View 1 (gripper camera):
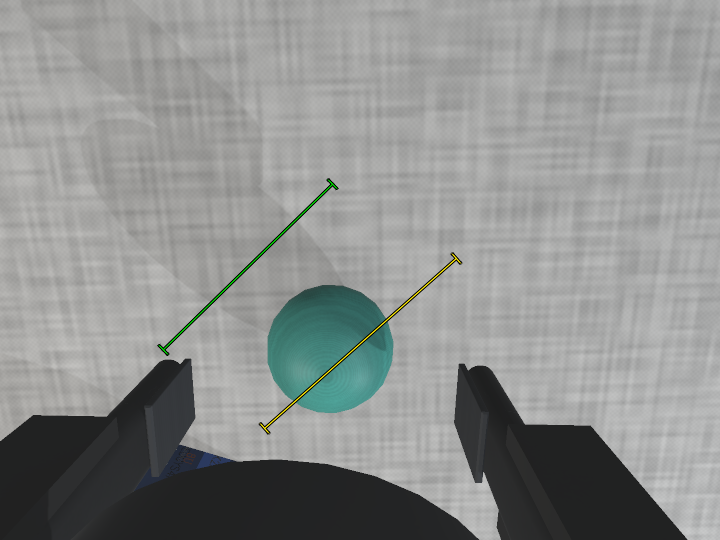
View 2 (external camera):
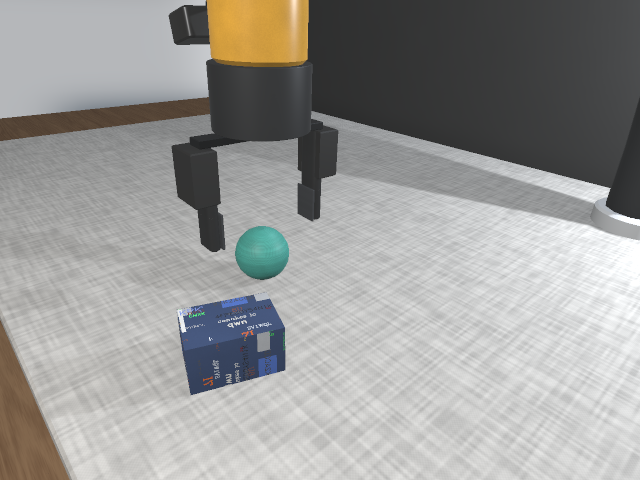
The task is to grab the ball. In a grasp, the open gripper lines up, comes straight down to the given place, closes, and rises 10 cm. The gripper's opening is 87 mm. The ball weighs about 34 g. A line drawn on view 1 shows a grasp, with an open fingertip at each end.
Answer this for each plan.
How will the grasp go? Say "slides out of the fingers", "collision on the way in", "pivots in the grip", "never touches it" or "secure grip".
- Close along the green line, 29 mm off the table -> never touches it
